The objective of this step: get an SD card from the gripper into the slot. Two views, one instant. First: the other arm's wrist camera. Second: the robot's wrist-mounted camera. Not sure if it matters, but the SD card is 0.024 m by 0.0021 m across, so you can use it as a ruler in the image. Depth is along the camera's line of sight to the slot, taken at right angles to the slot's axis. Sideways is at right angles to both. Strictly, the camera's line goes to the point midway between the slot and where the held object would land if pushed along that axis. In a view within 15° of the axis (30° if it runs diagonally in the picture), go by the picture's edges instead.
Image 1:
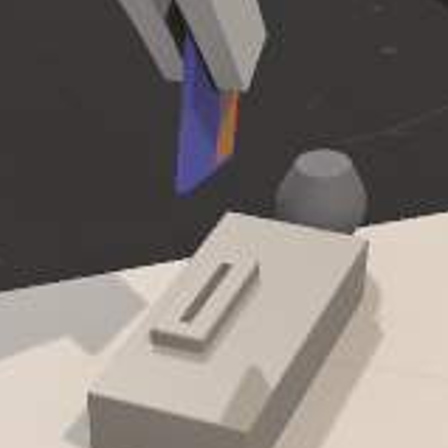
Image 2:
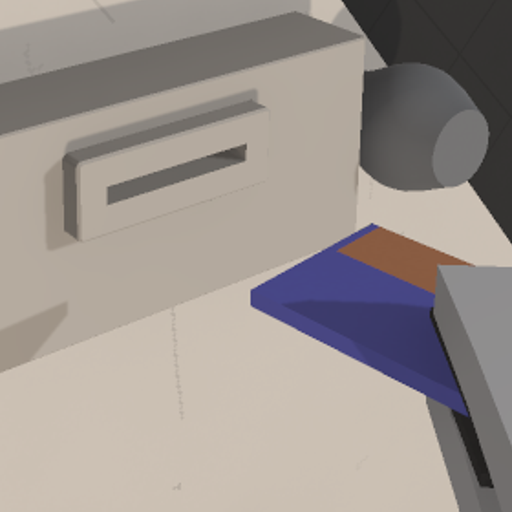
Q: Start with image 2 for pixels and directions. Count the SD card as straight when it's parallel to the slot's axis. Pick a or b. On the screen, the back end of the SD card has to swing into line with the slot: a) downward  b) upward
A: a
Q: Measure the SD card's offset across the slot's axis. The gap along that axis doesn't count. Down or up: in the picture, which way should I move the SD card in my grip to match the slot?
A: up
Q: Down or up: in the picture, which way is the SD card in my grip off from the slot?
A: down
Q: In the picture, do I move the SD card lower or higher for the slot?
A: Move it higher in the picture.
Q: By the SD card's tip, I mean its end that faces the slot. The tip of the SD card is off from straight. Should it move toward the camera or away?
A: away
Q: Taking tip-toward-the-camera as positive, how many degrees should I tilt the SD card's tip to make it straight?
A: -7.9 degrees
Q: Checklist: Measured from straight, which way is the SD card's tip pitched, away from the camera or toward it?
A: The tip is pitched 7.9° toward the camera.
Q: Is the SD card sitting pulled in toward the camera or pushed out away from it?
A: Pulled in toward the camera, 1 mm.
